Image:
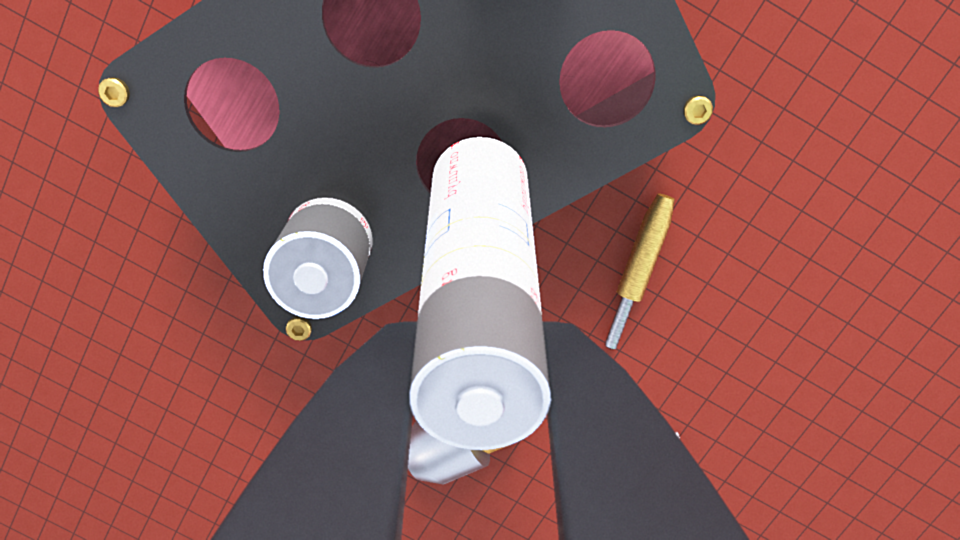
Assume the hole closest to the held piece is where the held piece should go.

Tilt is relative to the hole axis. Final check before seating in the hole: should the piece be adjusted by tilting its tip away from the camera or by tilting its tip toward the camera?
It should be adjusted by tilting its tip 10° away from the camera.

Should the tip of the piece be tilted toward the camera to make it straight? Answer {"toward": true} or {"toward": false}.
{"toward": false}

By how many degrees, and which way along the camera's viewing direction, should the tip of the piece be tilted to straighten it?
10° away from the camera

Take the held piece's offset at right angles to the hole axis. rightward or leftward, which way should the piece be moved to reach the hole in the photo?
leftward

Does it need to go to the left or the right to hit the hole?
left

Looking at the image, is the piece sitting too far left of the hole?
No

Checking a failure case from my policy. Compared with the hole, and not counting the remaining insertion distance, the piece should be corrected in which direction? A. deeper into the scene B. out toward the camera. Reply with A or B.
B

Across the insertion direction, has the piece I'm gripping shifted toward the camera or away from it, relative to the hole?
It has shifted away from the camera.
